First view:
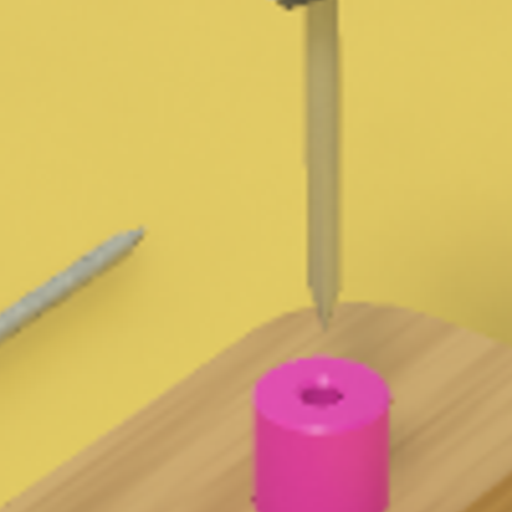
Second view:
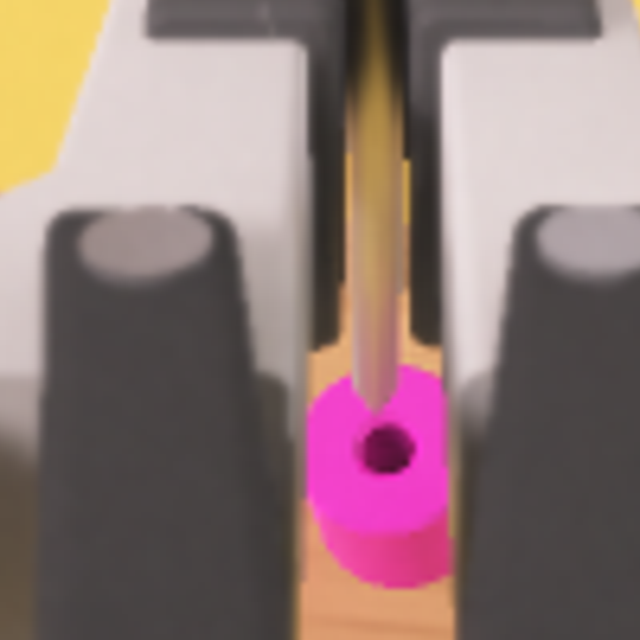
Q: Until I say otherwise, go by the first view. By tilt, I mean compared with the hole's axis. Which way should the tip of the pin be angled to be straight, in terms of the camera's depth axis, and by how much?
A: Away from the camera, 8°
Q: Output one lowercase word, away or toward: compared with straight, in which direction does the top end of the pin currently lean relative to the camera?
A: away
